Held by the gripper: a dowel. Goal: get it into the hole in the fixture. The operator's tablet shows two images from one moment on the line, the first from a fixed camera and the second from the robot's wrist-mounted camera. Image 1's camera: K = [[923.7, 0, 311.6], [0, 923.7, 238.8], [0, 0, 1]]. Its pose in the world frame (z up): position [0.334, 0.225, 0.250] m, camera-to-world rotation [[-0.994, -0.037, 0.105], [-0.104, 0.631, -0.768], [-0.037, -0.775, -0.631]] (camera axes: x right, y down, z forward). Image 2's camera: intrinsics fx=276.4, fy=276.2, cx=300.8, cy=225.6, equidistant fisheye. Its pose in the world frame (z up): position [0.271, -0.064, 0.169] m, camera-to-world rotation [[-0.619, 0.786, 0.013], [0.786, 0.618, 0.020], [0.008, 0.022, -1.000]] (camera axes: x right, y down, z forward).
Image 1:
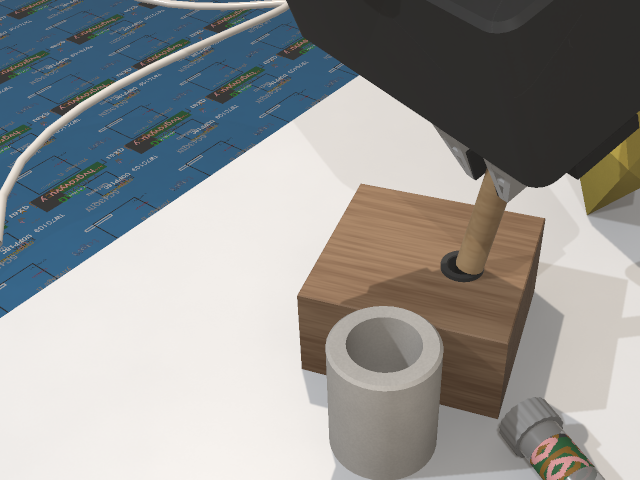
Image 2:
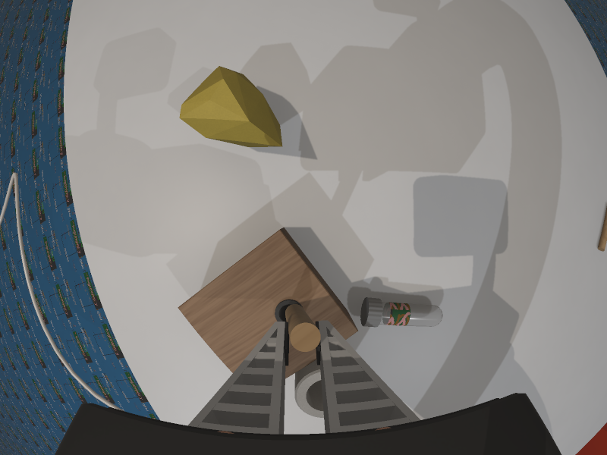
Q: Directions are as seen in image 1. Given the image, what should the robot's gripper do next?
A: Swing the dowel's rear end 11 deg to the left and 4 deg toward the viewer, pivoting on its tip. Move the dowel 2.6 mm to the left and 1.7 mm away from the viewer. Then slide it straight in.
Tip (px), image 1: (469, 265)
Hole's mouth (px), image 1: (462, 264)
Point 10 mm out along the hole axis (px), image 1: (464, 243)
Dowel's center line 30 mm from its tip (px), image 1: (492, 198)
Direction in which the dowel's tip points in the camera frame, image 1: [-0.16, 0.79, 0.60]
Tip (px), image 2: (294, 313)
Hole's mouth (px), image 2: (289, 314)
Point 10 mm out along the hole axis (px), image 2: (288, 320)
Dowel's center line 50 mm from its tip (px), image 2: (303, 333)
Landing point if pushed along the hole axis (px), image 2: (294, 312)
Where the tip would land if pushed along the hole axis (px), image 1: (469, 267)
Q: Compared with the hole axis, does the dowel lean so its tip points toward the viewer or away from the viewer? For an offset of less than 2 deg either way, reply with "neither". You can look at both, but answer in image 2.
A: Away
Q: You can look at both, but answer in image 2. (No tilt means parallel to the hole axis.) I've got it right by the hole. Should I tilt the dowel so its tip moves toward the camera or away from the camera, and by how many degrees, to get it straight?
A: Tip toward the camera, 11°
